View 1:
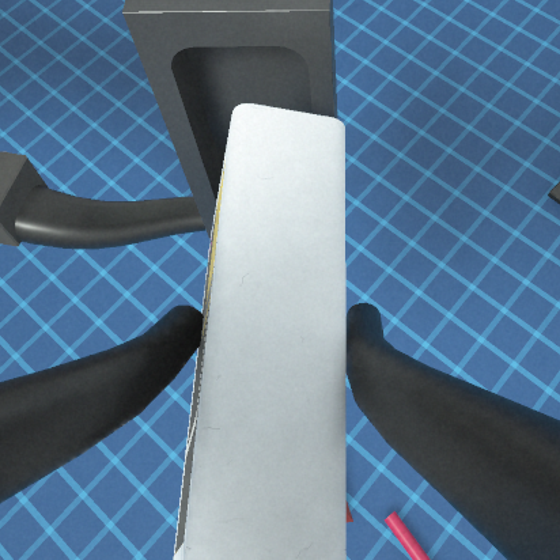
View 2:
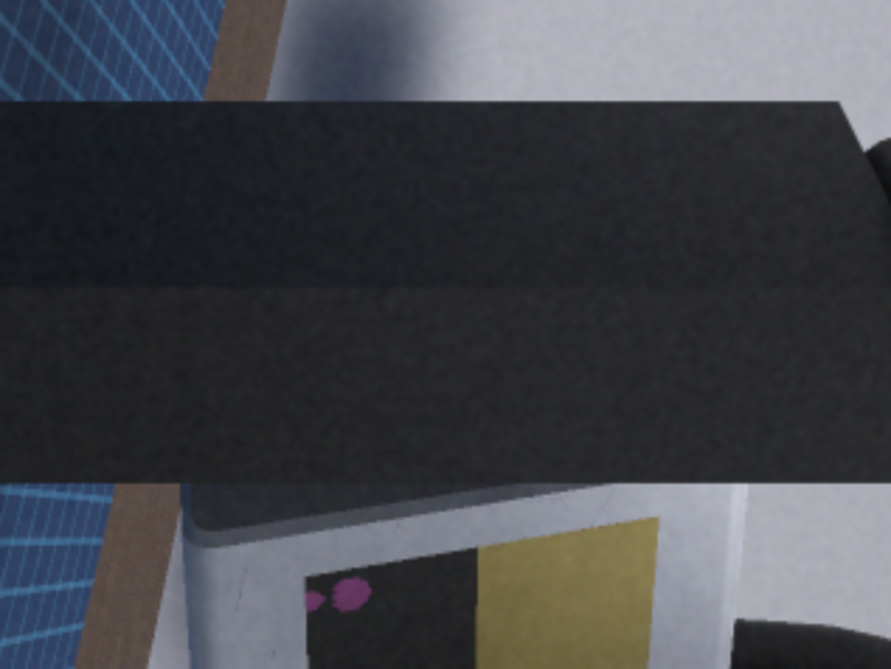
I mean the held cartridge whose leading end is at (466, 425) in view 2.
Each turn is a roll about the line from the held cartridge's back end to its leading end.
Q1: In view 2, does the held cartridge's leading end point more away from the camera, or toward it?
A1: Toward
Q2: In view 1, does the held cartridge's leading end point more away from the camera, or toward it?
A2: Away
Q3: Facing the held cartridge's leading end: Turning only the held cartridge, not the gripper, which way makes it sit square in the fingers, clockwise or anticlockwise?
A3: Clockwise
